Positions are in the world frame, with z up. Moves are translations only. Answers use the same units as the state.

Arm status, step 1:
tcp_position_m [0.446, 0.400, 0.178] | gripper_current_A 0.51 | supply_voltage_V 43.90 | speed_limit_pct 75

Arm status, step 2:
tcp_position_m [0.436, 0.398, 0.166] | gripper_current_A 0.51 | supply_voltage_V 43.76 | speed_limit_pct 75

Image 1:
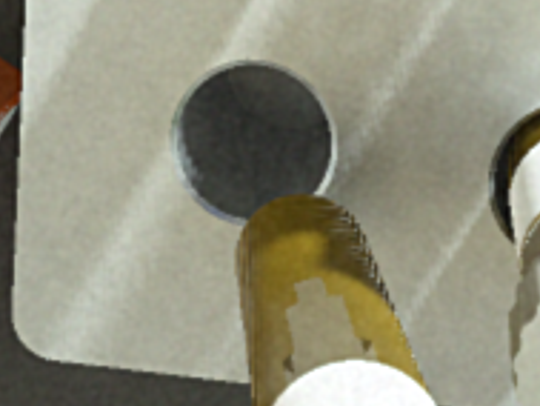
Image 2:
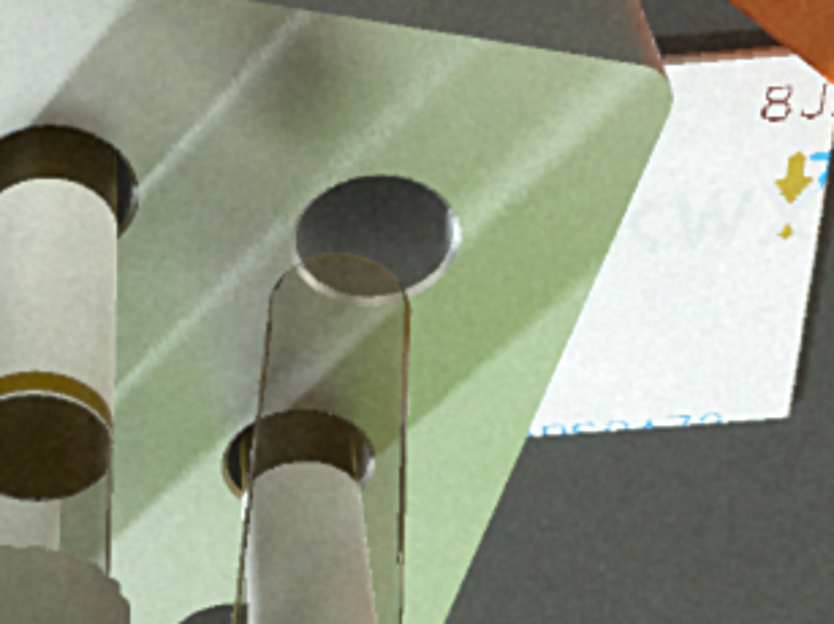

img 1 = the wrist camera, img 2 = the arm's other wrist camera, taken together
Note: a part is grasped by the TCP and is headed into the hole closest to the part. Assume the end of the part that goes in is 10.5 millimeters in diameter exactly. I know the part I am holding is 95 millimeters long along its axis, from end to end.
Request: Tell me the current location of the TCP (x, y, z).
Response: [0.436, 0.398, 0.166]
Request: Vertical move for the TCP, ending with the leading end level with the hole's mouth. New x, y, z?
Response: [0.436, 0.398, 0.151]
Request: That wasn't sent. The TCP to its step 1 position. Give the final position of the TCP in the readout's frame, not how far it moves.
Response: [0.446, 0.400, 0.178]
